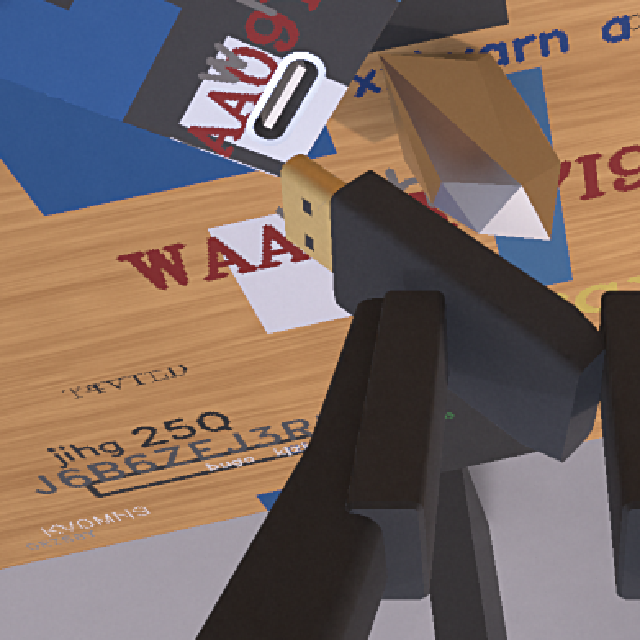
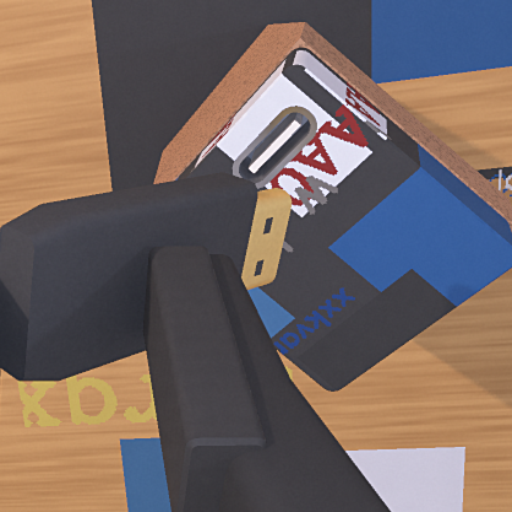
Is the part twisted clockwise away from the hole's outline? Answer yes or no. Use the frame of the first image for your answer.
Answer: No
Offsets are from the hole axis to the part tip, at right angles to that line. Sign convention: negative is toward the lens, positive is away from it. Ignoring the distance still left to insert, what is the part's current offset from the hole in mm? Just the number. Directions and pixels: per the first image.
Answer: -3
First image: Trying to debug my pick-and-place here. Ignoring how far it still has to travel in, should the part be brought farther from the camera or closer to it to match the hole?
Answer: Farther
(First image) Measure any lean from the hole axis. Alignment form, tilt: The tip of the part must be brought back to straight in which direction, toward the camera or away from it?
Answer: The tip must be brought back 13° away from the camera.
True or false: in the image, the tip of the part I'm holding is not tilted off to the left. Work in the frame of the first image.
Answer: False
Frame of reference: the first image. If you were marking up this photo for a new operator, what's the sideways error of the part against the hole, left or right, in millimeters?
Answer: Left, 3 mm
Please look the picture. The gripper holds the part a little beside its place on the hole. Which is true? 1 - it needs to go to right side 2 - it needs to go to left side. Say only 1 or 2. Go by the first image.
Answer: 1
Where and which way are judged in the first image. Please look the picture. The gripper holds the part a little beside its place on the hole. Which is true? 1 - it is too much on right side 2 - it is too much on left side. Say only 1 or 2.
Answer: 2
